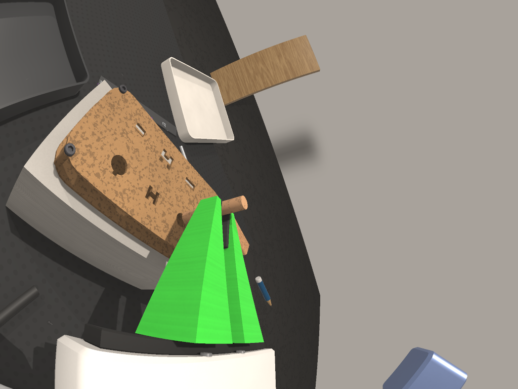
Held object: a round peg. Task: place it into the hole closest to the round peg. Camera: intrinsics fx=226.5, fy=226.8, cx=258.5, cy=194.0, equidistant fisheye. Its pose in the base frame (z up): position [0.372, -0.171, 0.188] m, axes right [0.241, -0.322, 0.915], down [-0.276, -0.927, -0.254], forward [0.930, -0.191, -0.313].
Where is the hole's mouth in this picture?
[181, 220]

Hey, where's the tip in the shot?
[186, 218]

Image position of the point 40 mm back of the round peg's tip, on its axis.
[236, 204]

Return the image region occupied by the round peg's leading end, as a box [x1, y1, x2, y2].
[182, 212, 189, 224]

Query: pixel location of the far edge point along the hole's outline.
[185, 218]

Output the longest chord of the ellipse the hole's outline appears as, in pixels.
14 px

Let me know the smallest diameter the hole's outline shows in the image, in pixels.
9 px

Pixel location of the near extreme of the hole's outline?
[176, 221]

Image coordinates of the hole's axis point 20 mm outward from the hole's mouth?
[204, 213]

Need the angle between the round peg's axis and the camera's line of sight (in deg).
52°

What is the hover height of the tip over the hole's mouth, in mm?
4.2 mm

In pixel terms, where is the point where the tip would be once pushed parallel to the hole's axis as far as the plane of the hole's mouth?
[181, 219]

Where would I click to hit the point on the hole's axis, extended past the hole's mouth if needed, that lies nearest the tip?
[185, 218]

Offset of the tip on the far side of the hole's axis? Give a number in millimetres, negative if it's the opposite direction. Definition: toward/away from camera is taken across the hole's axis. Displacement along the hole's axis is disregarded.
0.6

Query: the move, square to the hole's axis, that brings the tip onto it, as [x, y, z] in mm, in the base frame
[-0.7, -0.3, 0.0]

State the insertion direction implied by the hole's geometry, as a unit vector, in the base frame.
[0.00, 0.00, -1.00]

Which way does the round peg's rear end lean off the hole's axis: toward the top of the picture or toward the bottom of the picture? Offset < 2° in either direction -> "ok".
ok

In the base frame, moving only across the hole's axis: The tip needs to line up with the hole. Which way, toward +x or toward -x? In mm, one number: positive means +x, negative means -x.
-0.7

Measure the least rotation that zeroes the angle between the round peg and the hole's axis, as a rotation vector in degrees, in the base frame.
[0, 0, 0]
